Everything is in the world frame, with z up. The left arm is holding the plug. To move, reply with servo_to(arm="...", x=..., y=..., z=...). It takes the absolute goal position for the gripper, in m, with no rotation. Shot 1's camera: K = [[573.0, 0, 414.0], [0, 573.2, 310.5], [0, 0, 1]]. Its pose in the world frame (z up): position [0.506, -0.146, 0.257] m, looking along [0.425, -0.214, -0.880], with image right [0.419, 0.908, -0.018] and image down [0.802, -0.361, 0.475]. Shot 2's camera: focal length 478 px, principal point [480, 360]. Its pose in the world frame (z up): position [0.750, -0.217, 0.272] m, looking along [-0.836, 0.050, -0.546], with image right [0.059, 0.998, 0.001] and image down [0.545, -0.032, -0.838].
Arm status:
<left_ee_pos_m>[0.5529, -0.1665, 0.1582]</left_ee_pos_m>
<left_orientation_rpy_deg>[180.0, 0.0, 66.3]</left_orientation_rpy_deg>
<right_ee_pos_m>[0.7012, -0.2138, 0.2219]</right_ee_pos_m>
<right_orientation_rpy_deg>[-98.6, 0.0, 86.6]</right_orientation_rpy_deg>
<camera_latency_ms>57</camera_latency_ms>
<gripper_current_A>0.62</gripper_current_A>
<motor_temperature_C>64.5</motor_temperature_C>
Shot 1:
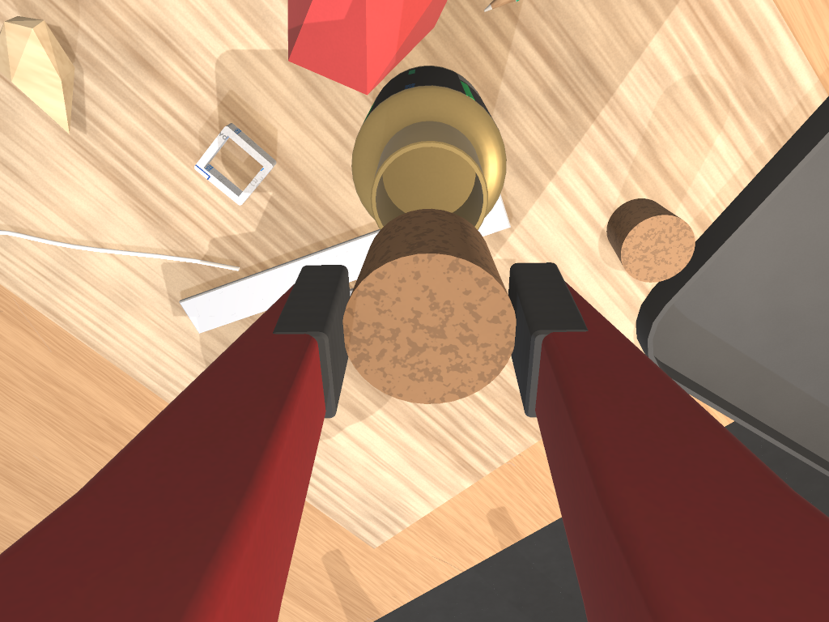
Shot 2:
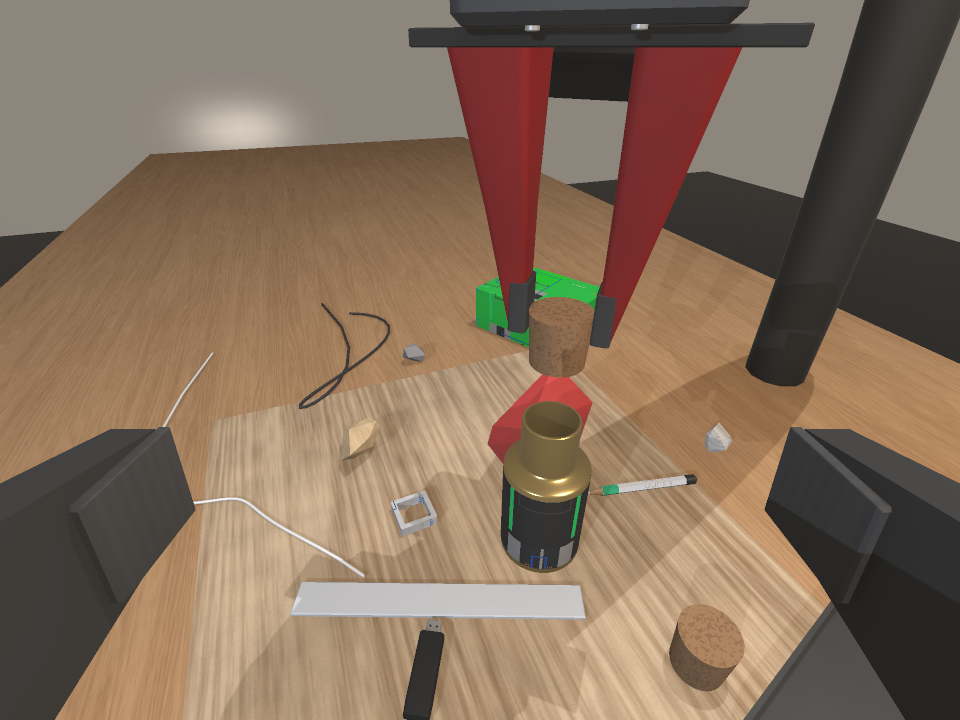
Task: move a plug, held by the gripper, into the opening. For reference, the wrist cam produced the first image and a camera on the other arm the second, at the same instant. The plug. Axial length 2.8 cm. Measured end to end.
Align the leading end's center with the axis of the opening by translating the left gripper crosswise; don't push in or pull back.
servo_to(arm="left", x=0.5503, y=-0.1650, z=0.1582)
